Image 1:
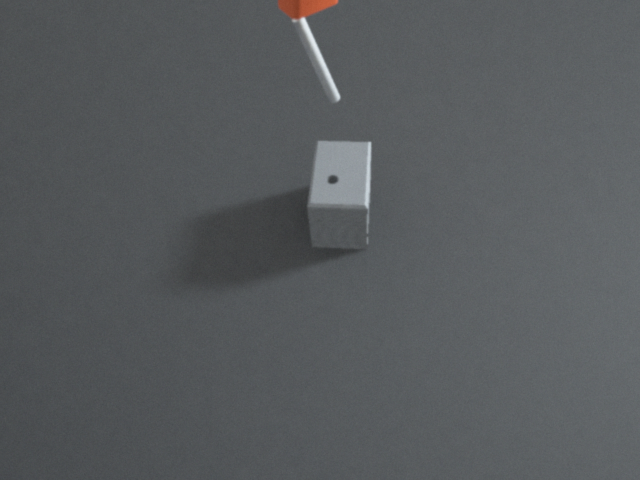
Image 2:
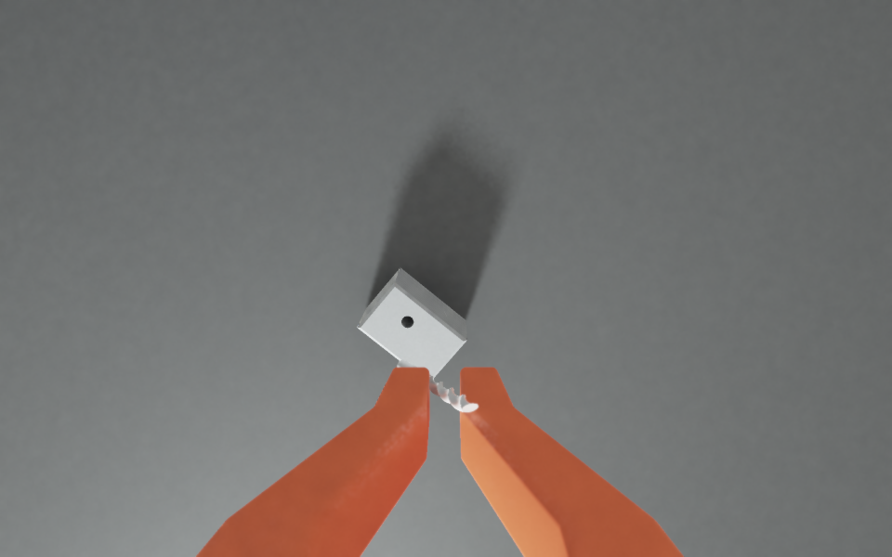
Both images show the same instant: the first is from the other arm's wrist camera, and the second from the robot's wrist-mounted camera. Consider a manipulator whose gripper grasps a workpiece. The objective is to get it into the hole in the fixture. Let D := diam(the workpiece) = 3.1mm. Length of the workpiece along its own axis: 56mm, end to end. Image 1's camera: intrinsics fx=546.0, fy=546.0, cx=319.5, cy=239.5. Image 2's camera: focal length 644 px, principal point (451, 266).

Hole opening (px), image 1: (332, 179)
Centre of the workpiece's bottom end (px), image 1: (335, 100)
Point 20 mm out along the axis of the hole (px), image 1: (329, 132)
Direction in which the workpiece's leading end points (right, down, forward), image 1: [0.39, 0.63, 0.68]
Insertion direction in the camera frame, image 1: [0.06, 0.58, 0.81]
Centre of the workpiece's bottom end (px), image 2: (402, 365)
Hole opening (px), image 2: (407, 321)
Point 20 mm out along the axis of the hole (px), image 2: (402, 343)
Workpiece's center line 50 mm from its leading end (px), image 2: (460, 401)
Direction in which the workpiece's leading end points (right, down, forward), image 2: [-0.28, 0.01, 0.96]
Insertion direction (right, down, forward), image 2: [0.00, -0.20, 0.98]
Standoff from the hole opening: 29.7 mm
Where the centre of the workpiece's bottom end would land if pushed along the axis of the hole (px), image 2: (410, 331)
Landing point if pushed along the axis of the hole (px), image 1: (338, 174)
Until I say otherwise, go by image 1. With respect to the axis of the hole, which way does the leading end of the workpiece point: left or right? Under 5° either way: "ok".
Right
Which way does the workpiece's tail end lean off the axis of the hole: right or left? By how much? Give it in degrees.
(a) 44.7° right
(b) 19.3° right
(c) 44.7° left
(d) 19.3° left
d
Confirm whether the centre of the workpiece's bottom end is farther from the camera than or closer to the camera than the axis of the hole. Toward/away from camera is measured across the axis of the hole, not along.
Farther
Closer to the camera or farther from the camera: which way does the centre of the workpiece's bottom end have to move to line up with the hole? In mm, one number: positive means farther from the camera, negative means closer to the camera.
-2.2
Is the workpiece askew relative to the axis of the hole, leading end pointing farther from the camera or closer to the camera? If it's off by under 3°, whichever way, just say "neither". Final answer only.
Closer
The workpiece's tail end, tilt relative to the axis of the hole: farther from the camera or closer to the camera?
Farther
